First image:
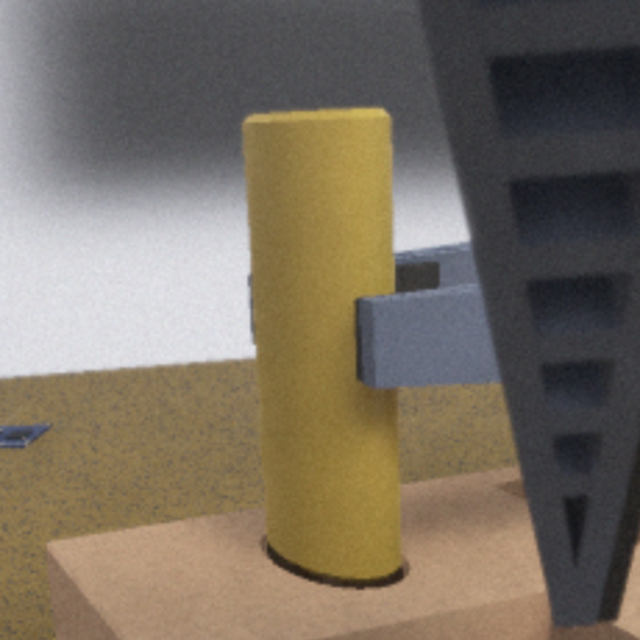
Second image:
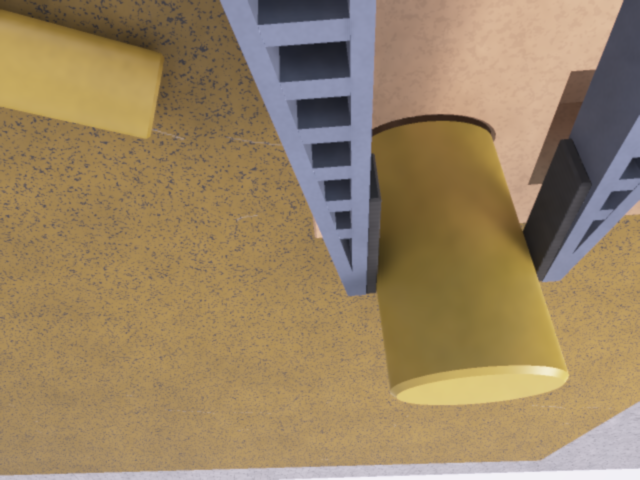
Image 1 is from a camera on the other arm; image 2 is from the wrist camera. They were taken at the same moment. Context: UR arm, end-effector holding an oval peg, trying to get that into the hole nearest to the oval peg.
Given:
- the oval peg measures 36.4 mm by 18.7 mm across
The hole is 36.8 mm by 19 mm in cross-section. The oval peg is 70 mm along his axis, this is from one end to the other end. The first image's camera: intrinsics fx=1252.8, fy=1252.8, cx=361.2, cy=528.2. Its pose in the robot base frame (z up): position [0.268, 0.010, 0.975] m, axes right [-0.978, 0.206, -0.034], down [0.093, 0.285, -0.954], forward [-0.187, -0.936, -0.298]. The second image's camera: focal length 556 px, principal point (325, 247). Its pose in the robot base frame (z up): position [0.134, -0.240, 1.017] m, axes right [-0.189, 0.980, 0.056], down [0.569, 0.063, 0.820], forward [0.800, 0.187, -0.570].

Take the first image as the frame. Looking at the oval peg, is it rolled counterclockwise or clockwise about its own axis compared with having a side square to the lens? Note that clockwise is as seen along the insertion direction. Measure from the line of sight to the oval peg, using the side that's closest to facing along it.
counterclockwise
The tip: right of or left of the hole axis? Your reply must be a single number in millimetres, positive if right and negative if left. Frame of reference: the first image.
-0.1
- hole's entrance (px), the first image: (332, 553)
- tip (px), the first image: (332, 551)
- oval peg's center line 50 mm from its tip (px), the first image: (319, 247)
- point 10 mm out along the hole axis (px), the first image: (329, 495)
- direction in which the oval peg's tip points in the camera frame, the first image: [0.03, 0.95, 0.30]
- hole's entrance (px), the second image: (425, 143)
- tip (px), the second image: (424, 144)
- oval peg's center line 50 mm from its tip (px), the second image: (460, 304)
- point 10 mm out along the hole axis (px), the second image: (431, 170)
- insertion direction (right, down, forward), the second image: [-0.06, -0.82, 0.57]
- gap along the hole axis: 0.2 mm
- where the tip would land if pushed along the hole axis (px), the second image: (424, 143)
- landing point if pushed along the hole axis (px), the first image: (332, 553)
